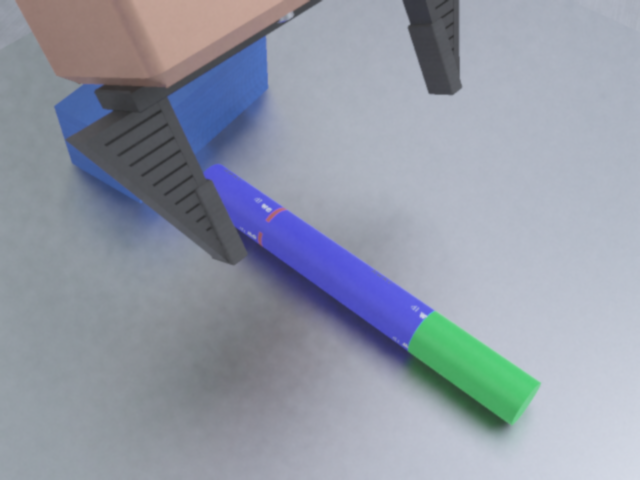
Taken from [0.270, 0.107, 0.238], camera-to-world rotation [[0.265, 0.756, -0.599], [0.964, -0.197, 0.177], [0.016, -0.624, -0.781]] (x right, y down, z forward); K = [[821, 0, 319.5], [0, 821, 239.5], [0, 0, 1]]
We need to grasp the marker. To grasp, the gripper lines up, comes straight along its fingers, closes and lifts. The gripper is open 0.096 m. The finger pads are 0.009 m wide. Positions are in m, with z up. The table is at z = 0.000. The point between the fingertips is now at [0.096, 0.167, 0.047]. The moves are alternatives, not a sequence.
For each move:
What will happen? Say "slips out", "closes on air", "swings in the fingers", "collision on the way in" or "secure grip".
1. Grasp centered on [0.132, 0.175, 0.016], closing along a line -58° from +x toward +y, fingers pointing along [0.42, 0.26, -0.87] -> slips out
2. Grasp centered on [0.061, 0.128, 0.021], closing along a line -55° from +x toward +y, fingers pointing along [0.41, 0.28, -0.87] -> closes on air
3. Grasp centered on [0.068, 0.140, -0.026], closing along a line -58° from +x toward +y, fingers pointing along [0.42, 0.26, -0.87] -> collision on the way in
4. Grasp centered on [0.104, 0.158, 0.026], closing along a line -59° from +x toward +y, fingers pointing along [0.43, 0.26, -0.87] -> closes on air
